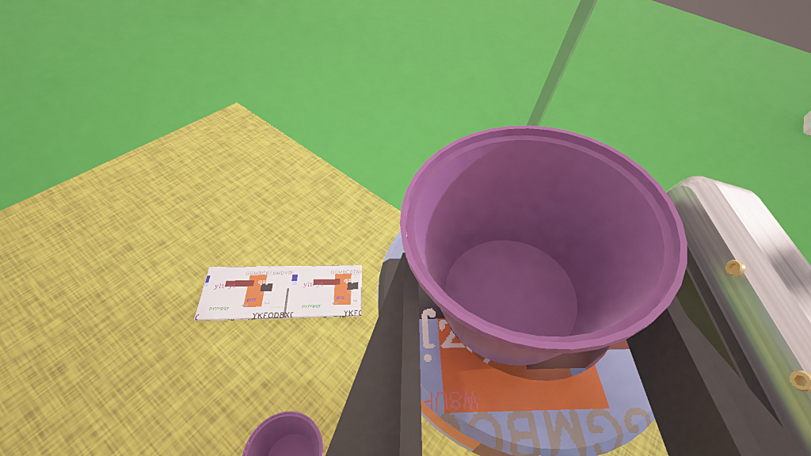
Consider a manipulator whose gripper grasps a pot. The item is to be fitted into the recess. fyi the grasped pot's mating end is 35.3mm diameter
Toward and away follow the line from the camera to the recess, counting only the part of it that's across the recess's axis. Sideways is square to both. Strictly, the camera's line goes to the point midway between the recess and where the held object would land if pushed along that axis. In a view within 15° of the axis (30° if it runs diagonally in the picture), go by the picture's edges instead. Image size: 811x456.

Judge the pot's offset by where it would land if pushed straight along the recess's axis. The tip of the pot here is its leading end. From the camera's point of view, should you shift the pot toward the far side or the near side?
The far side

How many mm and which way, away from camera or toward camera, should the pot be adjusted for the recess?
5 mm away from the camera.

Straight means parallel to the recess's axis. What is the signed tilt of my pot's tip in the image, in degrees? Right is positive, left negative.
3°

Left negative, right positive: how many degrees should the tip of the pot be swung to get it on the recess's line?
-3°

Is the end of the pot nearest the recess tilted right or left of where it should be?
right

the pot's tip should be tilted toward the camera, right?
yes

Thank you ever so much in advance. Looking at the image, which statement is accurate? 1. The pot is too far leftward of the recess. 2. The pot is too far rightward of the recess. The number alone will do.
1

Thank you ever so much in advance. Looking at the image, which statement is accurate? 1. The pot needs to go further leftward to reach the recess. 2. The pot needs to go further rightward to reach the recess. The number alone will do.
2
